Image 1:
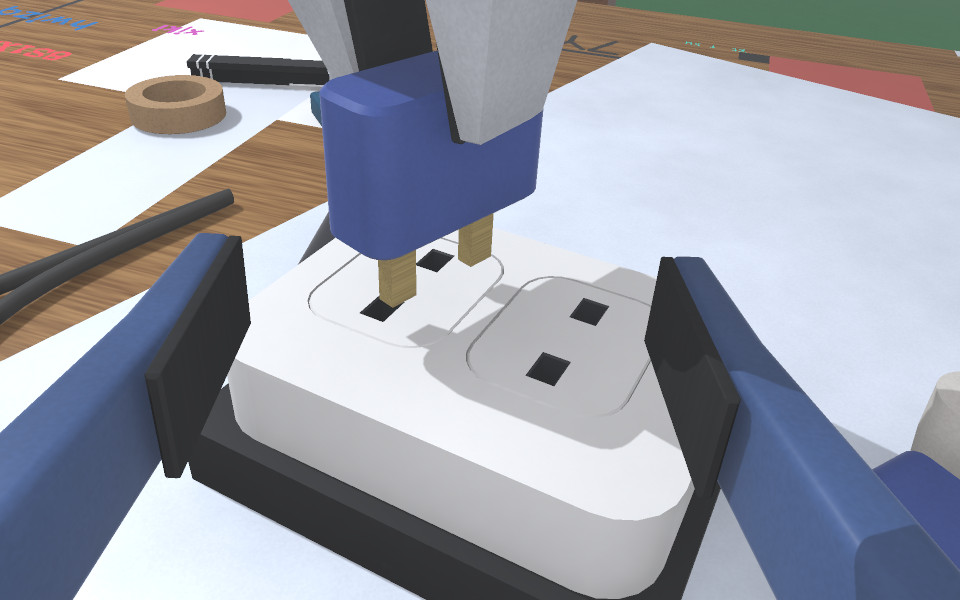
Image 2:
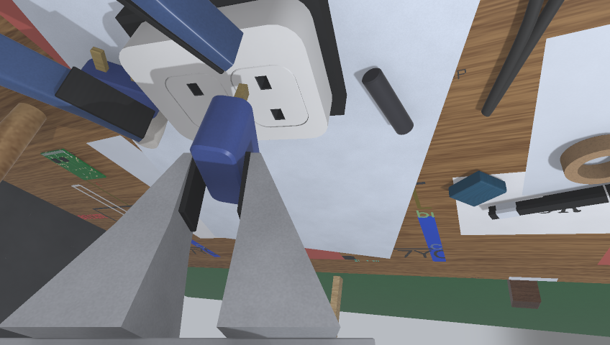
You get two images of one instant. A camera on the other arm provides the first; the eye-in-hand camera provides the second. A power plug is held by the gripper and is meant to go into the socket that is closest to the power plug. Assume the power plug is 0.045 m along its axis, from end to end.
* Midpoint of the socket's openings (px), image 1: [409, 282]
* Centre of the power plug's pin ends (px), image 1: [437, 278]
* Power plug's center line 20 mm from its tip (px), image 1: [439, 193]
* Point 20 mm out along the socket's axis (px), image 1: [409, 203]
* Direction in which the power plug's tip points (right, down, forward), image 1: [-0.04, 0.81, 0.58]
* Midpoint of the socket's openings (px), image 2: [271, 99]
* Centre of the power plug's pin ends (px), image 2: [247, 104]
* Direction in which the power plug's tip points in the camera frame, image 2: [0.17, -0.83, 0.53]
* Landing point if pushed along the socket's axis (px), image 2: [250, 95]
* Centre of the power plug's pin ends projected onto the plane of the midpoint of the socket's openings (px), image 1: [437, 305]

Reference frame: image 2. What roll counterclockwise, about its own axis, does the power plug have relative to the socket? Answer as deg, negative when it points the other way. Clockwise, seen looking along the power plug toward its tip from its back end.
-16

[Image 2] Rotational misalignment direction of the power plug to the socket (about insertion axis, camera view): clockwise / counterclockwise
clockwise

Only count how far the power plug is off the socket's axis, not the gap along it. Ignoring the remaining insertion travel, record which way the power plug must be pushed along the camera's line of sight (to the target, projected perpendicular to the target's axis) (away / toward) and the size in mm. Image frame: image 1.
Away, 8.5 mm

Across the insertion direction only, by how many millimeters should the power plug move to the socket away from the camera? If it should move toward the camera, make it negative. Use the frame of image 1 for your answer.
+8.5 mm
